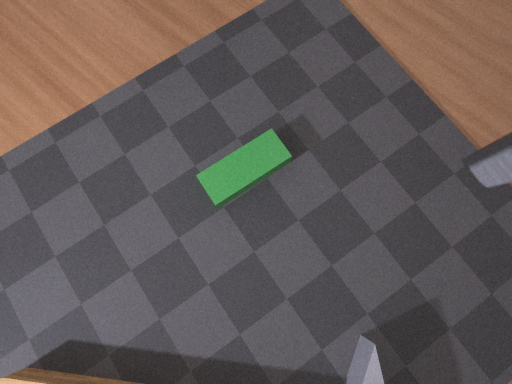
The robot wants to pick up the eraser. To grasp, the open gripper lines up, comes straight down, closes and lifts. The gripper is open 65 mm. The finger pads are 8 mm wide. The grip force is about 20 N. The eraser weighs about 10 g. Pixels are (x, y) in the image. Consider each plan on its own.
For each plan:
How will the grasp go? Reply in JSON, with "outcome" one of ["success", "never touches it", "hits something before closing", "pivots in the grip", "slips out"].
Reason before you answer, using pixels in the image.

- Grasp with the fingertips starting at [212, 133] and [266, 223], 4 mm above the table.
Way in: clear.
The fingers overlap it by 8 mm from their tips.
Width at the pads: 21 mm
Once gripped, the pads press on it head-on.
Weight: about 10 g
Center of mass: [244, 168], 6 mm horizontally from the middle of where it's gripped
The pads can hold that.
Answer: {"outcome": "success"}

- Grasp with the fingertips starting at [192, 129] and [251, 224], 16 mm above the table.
Way in: clear.
Between the pads: nothing. They close 5 mm short of it.
Answer: {"outcome": "never touches it"}

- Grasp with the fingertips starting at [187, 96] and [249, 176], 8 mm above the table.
Way in: a finger hits the eraser at [256, 172].
Answer: {"outcome": "hits something before closing"}

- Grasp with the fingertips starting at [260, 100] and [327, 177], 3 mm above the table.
Way in: clear.
Between the pads: nothing. They close 5 mm to the side of it.
Answer: {"outcome": "never touches it"}

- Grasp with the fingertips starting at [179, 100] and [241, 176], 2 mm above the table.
Way in: a finger hits the eraser at [247, 169].
Answer: {"outcome": "hits something before closing"}
